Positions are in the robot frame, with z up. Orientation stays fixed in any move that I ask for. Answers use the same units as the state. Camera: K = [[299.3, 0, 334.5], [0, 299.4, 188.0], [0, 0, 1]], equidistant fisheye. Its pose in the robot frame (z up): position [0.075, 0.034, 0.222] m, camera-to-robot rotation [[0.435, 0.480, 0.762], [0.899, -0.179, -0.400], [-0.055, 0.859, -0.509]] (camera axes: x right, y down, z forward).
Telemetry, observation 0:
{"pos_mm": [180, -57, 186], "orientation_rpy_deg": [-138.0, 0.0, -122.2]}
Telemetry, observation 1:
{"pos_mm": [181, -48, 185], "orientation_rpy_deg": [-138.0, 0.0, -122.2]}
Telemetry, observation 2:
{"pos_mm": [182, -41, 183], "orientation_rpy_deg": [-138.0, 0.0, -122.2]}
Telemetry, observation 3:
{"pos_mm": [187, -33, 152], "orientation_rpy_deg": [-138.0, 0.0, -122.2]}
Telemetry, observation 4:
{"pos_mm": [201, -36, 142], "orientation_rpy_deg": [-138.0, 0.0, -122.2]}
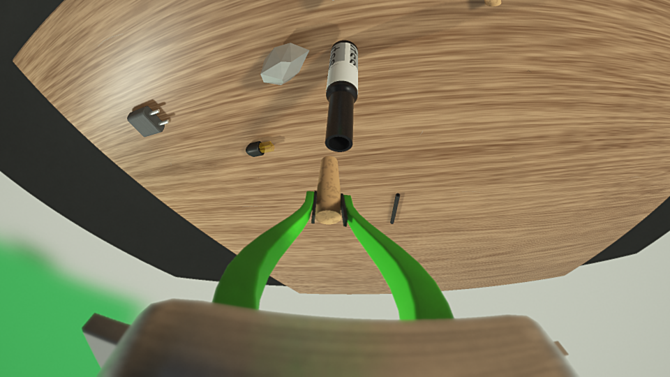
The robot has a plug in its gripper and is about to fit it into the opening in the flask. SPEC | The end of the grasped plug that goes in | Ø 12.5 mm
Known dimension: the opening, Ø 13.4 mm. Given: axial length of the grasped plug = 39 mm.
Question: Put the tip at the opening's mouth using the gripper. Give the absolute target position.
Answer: [204, -32, 127]
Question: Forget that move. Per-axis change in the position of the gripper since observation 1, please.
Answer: [20, 12, -43]
